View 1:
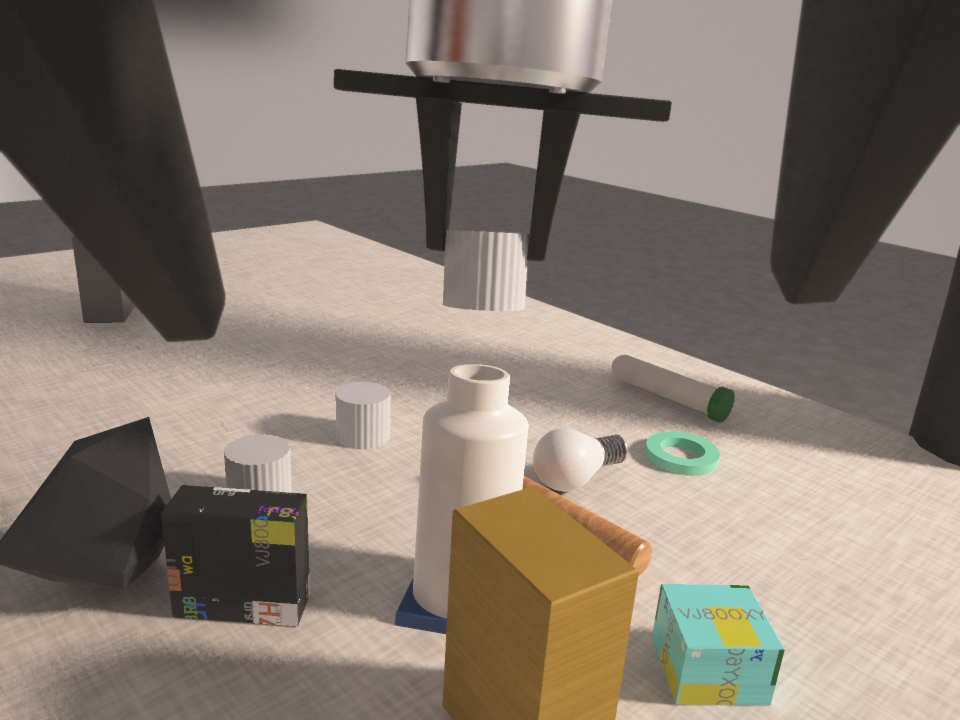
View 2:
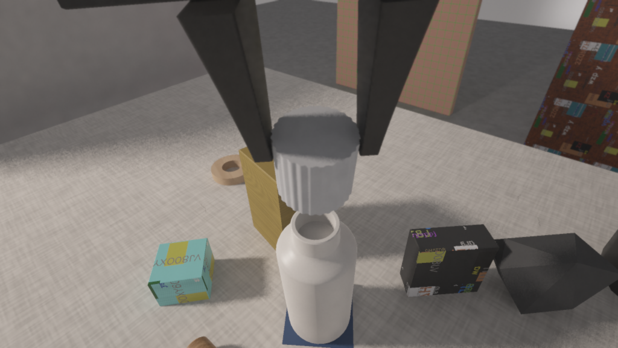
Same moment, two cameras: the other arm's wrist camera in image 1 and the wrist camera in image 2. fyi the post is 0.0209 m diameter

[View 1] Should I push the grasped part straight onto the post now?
No. Swing the grasped part's rear end 7° towards the camera, pivoting on its leading end. Then push it straight on.
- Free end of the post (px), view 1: (479, 372)
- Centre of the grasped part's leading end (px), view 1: (483, 306)
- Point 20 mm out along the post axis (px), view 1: (484, 315)
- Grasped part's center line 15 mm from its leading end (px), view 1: (485, 261)
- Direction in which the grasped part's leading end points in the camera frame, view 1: [-0.05, 0.99, 0.16]
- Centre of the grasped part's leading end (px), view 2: (314, 183)
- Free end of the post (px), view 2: (315, 222)
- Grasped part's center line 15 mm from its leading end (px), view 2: (315, 155)
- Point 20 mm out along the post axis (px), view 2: (313, 189)
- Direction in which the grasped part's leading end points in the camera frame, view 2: [0.01, 0.64, 0.77]
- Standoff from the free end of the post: 23.1 mm
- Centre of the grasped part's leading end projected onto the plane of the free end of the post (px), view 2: (316, 222)
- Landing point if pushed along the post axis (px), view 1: (478, 372)
